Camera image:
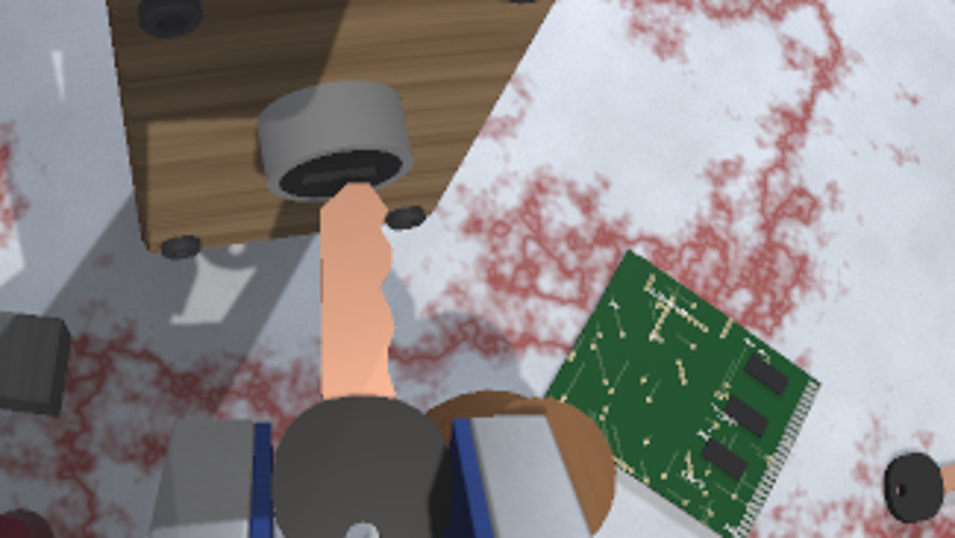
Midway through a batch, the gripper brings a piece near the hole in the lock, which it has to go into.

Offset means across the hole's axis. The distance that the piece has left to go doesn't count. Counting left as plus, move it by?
1.7 mm
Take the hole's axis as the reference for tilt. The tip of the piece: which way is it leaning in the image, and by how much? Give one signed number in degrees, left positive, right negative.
-9°
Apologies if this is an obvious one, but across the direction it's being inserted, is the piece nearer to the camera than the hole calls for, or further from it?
nearer
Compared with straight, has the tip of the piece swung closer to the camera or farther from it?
closer
